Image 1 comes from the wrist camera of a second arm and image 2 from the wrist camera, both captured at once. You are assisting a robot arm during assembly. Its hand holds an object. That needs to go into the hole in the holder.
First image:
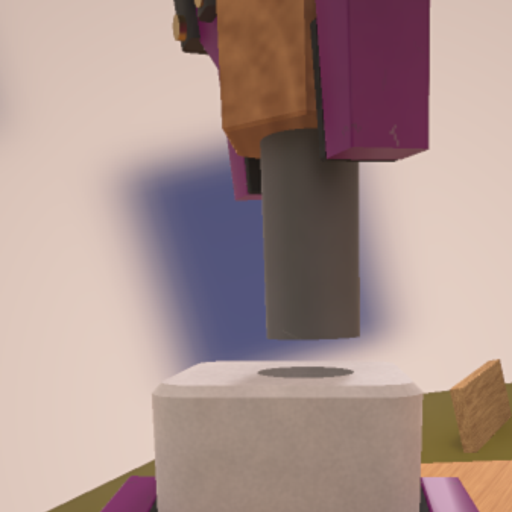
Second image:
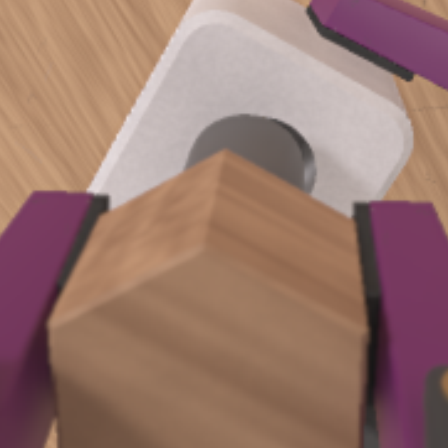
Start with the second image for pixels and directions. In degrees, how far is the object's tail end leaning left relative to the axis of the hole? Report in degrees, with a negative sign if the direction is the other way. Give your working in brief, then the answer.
Tip at (245, 169)
50 mm back along its center line: (212, 380)
If it were straight, that would be at (219, 375)
The difference has a component of 6.7 px left
At about 11.38 px/mm, that's 6.7 / 11.38 = 0.6 mm
Its tail end leans asin(0.6 / 50) = 1° that way, so its tip points right
Answer: 1
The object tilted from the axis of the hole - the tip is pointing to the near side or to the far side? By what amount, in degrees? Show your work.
If it were straight, the object would be seen about 21° from end-on
It's seen about 22° from end-on
Its tail end leans 22 - 21 = 1° to the far side, so its tip points to the near side
Answer: Near side, 1°
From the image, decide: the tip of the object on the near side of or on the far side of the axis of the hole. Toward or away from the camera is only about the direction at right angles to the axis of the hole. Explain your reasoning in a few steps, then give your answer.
The second image: tip at (245, 169), hole at (258, 171)
The first image: tip at (313, 337), hole at (305, 371)
Let g be the gap along the axis, d the offset away from the second image's camera, and s the offset to the right in the second image
s ≈ -1.9 mm
In the second image it looks 0.0 mm out along the axis: 0.36 g + 0.93 d + 0.02 s = 0.0
In the first image it looks 6.1 mm out along the axis: 0.99 g - 0.04 d - 0.11 s = 6.1
Solving: g = 5.9 mm, d = -2.2 mm
Answer: Near side
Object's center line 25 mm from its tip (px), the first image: (310, 187)
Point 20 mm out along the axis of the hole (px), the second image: (253, 229)
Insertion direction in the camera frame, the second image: [0.04, -0.26, 0.96]
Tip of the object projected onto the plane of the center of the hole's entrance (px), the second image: (247, 155)
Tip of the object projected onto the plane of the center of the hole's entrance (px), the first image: (313, 370)
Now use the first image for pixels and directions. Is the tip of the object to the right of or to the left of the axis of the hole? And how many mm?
Right, 1.3 mm
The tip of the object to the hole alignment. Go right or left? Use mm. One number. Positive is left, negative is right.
1.3
